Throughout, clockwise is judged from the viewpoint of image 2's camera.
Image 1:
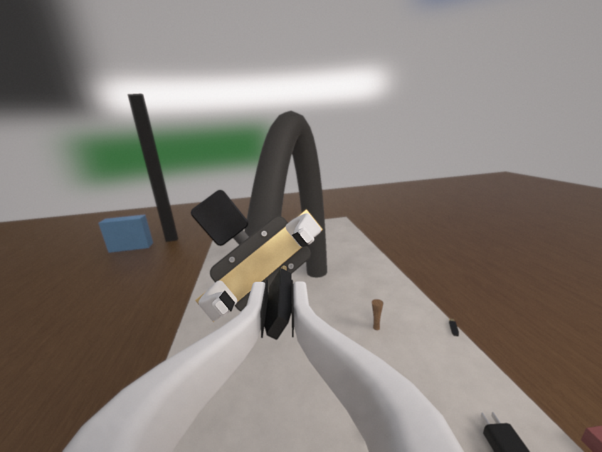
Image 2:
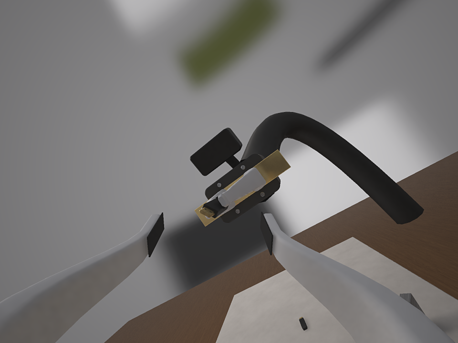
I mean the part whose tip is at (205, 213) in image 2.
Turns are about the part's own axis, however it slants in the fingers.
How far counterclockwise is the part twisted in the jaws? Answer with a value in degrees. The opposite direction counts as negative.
30
